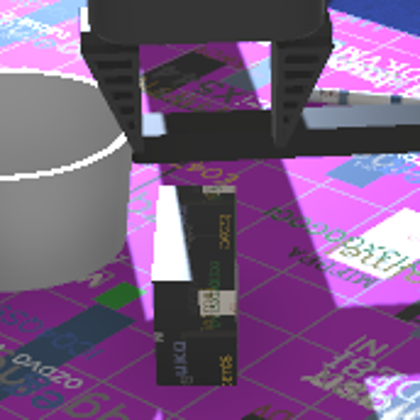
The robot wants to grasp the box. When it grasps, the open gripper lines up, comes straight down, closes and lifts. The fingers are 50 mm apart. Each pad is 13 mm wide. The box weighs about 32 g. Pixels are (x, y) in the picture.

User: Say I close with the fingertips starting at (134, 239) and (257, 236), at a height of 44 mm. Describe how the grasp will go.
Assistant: It's held firmly, and lifts cleanly.
